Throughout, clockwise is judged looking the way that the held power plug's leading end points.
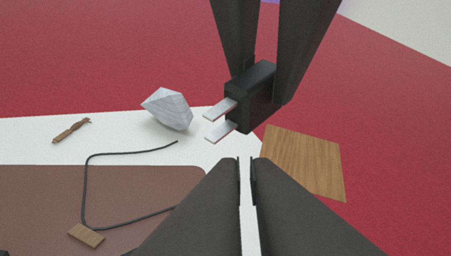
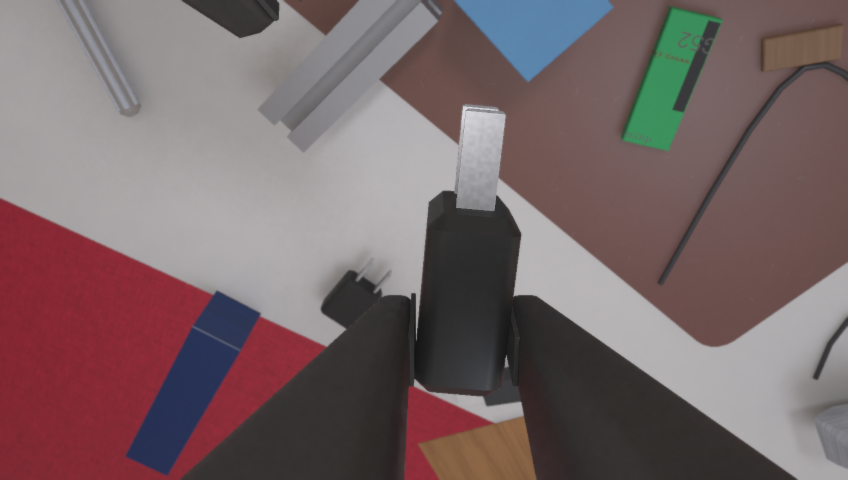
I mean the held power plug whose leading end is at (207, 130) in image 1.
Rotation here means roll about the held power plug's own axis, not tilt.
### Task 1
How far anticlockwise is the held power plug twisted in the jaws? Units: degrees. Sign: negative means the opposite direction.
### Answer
1
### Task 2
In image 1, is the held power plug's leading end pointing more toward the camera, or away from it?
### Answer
Toward
